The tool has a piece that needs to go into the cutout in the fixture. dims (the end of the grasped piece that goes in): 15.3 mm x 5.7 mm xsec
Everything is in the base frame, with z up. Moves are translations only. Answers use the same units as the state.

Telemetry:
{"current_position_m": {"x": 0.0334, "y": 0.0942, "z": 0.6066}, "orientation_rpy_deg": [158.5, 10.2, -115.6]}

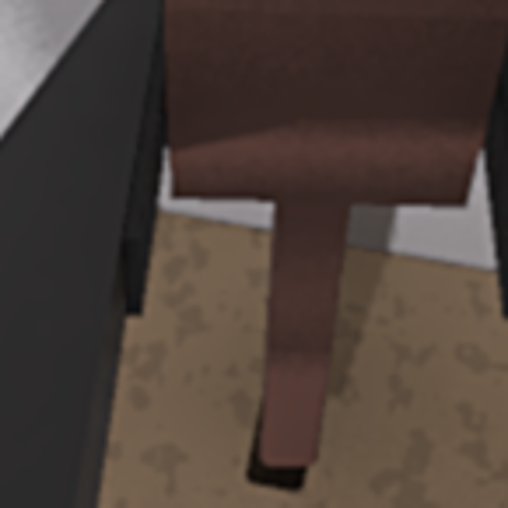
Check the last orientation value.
[158.5, 10.2, -115.6]
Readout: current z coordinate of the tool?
0.6066
